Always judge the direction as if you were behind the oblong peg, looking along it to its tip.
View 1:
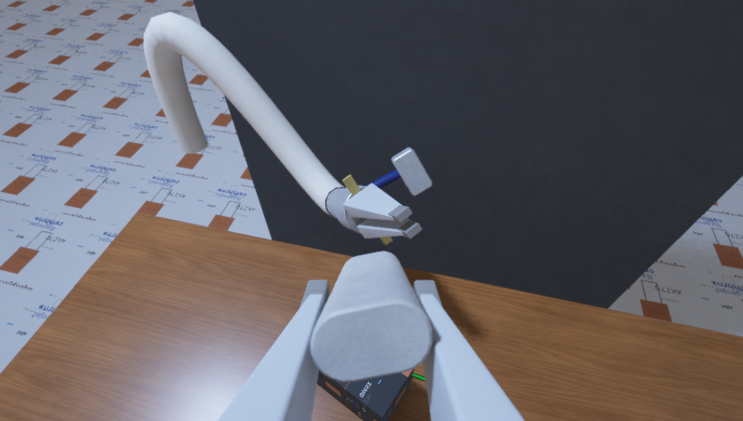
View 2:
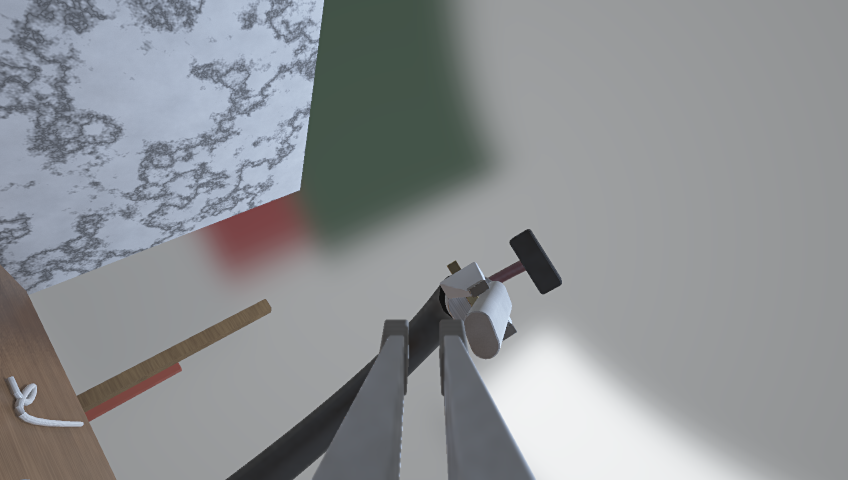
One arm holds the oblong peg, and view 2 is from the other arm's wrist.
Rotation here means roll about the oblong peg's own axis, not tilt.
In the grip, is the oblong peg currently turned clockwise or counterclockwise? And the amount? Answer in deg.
11° counterclockwise
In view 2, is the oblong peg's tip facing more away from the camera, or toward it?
toward
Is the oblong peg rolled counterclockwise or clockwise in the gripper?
counterclockwise
